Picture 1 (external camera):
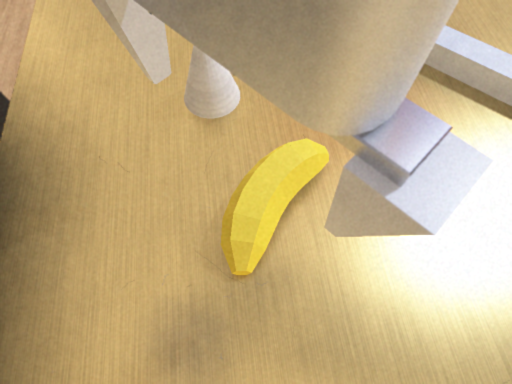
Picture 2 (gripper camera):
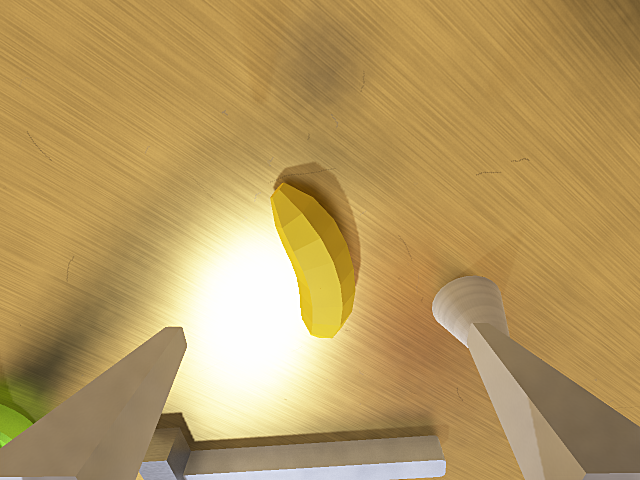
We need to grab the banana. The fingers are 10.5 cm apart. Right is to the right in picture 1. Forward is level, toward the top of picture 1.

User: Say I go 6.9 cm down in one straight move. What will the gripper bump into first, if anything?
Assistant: Nothing
